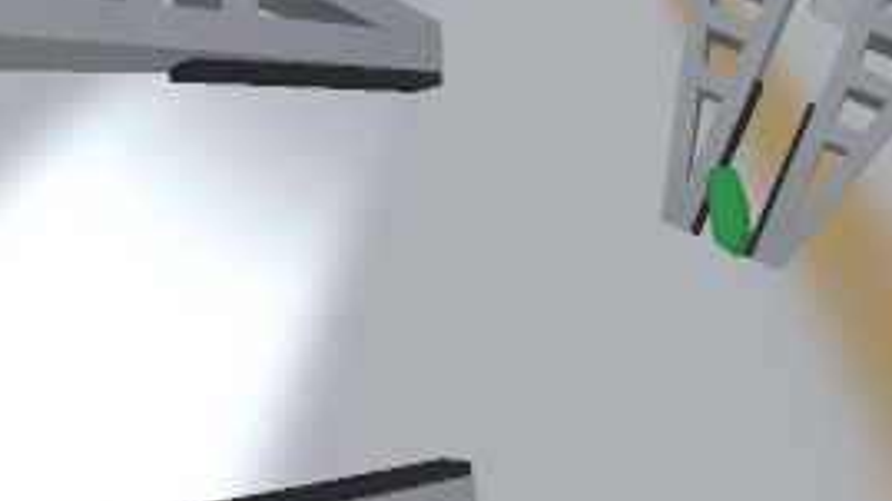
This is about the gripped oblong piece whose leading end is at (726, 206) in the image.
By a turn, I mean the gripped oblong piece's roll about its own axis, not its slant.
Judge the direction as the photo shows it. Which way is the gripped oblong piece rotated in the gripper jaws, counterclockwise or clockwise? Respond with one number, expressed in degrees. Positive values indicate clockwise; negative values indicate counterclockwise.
-30
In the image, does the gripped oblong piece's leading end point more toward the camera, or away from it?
Toward
